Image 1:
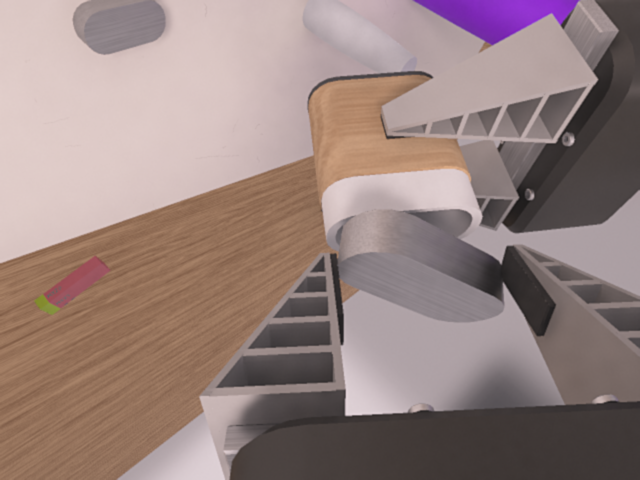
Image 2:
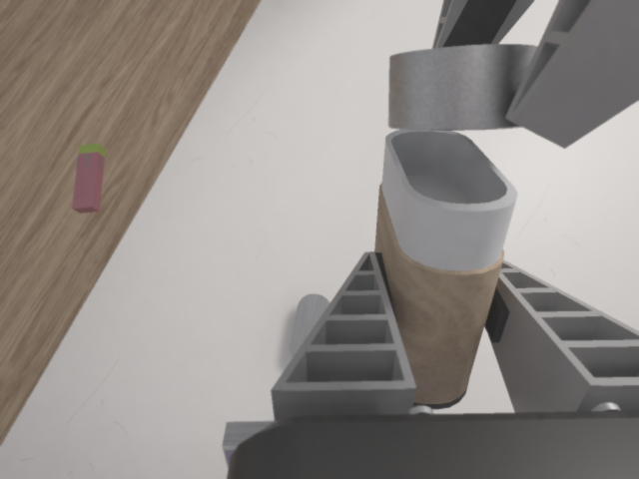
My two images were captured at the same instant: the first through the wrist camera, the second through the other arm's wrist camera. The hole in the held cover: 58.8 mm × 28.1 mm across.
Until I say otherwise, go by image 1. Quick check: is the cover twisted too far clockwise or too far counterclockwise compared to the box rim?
clockwise
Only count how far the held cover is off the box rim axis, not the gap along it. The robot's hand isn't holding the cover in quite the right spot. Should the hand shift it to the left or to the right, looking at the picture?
It should shift it to the left.
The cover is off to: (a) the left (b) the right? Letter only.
b
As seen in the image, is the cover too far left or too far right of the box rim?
Too far right
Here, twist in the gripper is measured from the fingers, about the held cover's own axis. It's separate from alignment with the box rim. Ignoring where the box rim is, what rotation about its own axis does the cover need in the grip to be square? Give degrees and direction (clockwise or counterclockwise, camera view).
31° counterclockwise
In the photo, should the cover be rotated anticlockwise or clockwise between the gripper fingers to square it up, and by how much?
It should be rotated 31° anticlockwise between the fingers.
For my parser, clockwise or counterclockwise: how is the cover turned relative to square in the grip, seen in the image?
clockwise
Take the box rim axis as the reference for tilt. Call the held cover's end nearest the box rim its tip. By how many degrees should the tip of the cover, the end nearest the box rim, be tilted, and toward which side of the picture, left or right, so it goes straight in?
15° to the left
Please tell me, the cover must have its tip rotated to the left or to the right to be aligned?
To the left.
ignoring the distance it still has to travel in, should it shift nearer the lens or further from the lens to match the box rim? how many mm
further from the lens, 4 mm
